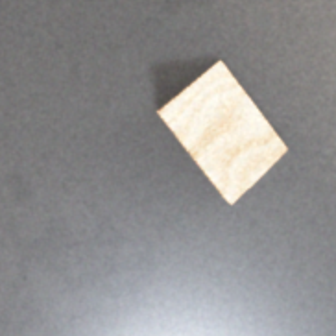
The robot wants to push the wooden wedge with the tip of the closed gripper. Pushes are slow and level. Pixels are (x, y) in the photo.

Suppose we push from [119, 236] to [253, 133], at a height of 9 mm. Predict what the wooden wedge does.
It slides, and turns counterclockwise by about 60° (seen from above).
